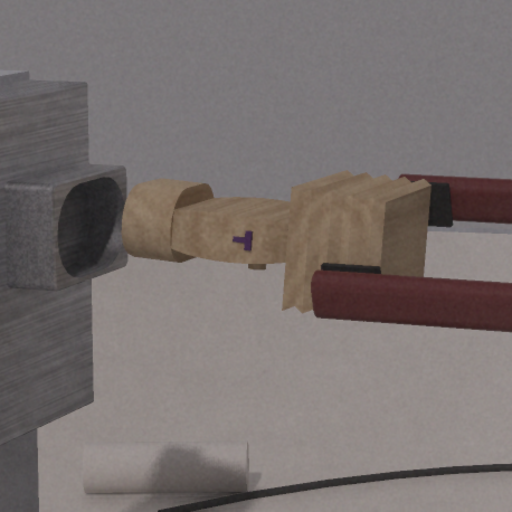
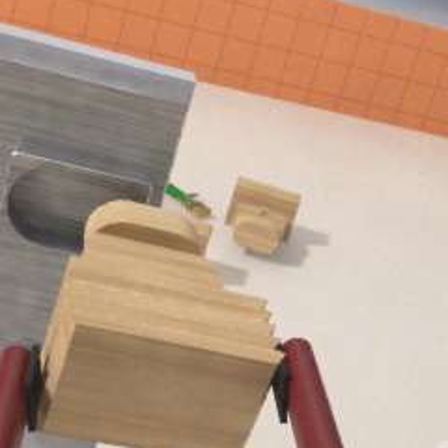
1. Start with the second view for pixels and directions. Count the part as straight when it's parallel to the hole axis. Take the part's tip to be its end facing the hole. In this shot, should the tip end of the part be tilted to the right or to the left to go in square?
It should be tilted to the right.

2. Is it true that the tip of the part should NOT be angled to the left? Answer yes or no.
yes

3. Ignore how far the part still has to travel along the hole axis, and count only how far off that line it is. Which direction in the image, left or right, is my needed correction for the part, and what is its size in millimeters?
Left, 18.2 mm

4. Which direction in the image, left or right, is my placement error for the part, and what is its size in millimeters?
Right, 18.2 mm

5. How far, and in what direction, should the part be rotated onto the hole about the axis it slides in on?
3 degrees counterclockwise

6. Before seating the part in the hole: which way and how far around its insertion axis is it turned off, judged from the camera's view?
clockwise 3°

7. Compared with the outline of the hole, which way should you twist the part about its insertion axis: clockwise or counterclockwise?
Twist it counterclockwise.

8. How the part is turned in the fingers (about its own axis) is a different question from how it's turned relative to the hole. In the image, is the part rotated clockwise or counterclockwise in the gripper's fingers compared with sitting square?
clockwise

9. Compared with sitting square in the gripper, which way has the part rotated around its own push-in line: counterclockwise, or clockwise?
It has rotated clockwise, by 18 degrees.

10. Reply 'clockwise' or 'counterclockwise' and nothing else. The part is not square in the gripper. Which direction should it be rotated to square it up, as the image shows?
counterclockwise

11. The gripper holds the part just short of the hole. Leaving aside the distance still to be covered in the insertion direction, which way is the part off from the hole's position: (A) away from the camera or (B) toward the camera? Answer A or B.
A

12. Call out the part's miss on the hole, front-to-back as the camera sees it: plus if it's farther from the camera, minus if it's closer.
+2.5 mm

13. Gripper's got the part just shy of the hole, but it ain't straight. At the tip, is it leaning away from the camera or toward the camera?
Toward

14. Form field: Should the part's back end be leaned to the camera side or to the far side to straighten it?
The back end should be leaned 5° to the camera side.
